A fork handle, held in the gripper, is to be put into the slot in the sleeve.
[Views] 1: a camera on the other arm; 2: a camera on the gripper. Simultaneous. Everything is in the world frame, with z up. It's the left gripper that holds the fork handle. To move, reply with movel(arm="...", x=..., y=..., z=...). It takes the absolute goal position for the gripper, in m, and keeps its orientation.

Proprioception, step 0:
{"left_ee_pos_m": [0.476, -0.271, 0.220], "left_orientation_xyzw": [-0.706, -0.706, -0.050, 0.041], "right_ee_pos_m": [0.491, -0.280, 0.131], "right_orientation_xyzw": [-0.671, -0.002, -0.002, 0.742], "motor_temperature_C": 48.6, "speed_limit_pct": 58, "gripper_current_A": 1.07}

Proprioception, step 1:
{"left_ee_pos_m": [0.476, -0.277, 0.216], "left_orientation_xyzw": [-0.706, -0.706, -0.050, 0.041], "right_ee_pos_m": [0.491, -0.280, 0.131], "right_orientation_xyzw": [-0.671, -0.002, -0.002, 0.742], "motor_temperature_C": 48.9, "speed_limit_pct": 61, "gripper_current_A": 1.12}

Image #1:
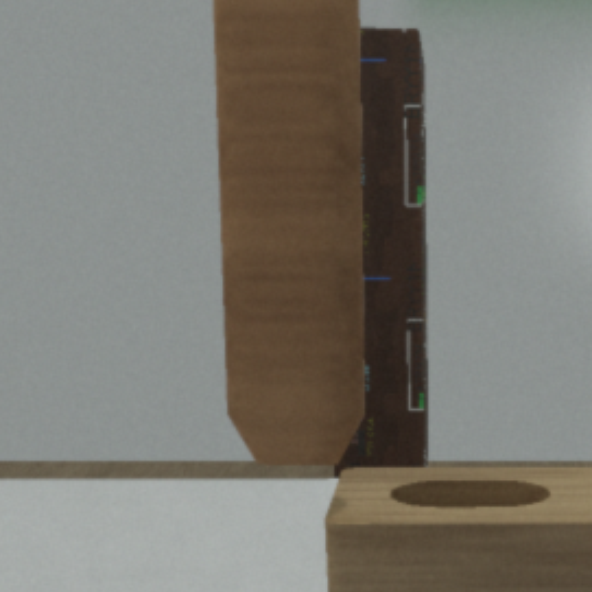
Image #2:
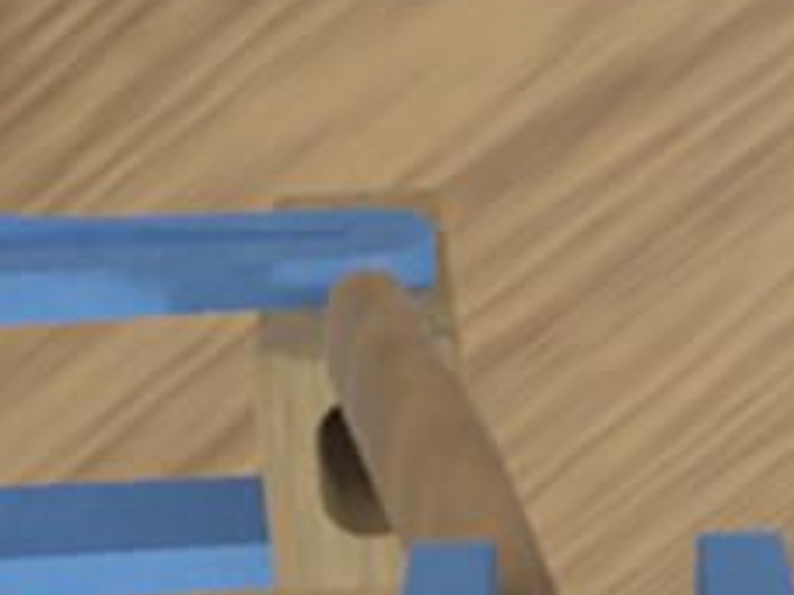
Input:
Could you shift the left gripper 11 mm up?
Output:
movel(arm="left", x=0.476, y=-0.277, z=0.227)
